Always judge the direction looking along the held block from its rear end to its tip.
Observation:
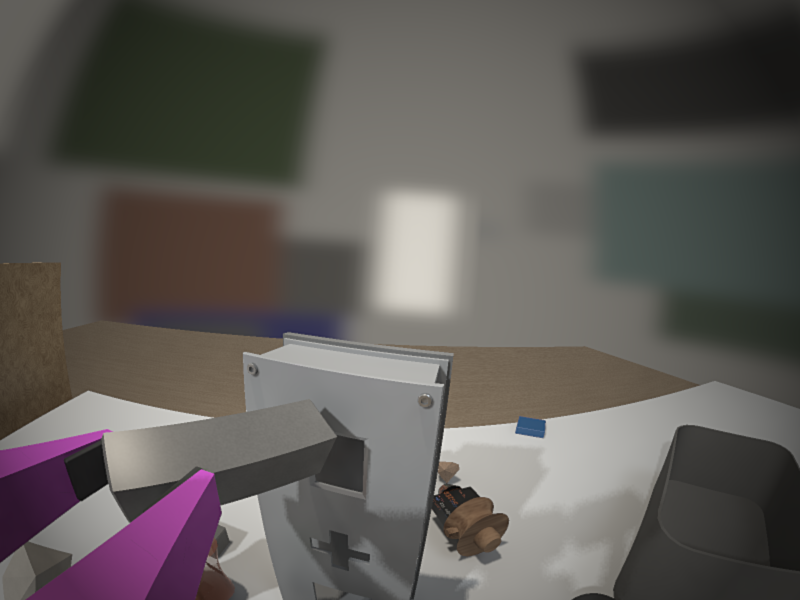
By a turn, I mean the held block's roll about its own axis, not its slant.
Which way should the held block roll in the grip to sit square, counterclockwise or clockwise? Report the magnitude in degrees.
26° counterclockwise
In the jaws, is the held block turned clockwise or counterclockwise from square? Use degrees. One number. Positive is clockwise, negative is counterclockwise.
+26
